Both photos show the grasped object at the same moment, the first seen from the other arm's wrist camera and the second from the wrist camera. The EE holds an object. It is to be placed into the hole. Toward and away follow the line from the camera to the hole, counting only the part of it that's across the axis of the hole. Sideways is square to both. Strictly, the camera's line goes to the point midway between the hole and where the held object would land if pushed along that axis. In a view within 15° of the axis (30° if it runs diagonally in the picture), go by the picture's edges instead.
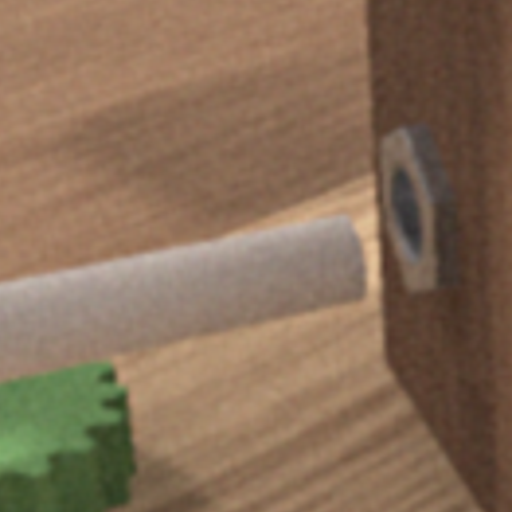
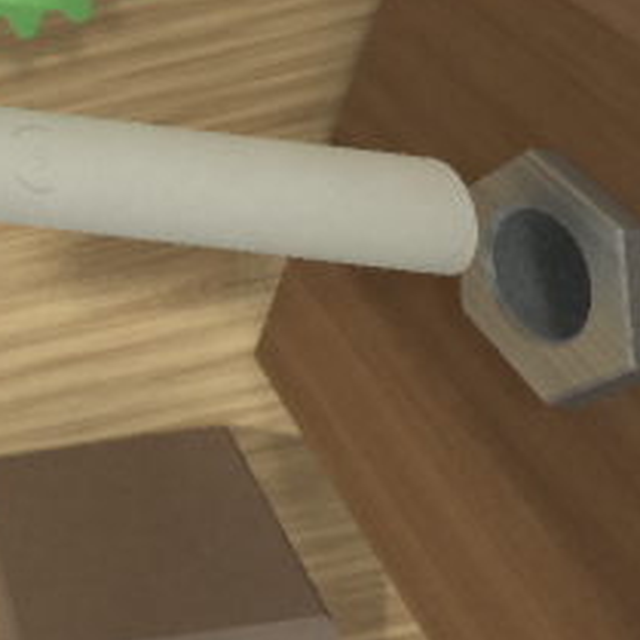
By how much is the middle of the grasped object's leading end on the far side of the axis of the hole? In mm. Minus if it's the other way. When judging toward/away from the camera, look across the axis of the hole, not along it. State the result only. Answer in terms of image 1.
+3.7
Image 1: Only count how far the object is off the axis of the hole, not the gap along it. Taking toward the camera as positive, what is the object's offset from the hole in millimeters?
-3.7 mm
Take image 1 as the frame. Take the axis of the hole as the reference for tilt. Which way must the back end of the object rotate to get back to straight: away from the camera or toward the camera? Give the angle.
Away from the camera, 3°
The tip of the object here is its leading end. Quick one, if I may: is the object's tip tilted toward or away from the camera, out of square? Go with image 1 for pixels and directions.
Away
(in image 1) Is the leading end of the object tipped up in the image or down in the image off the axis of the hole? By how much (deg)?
2 degrees up
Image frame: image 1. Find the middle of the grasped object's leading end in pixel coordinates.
(351, 257)
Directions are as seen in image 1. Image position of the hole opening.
(405, 212)
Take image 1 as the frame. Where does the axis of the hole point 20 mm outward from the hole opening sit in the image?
(258, 239)
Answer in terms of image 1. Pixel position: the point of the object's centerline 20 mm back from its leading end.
(204, 289)
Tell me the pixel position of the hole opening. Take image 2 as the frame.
(533, 271)
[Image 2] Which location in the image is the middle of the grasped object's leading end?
(437, 215)
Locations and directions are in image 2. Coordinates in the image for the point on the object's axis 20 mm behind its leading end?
(270, 195)
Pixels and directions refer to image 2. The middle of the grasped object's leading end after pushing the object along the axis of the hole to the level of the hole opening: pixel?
(498, 225)
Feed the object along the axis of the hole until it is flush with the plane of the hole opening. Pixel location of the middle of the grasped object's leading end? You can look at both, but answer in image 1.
(405, 248)
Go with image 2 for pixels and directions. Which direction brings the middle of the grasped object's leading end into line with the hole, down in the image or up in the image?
down
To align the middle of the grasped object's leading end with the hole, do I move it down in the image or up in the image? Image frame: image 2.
down
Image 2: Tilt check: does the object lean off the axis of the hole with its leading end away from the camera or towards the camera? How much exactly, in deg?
2 degrees towards
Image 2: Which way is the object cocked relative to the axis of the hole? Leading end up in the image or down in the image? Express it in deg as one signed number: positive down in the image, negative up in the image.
-3
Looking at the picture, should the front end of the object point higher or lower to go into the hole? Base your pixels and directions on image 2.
lower
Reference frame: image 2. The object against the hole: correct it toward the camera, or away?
toward the camera
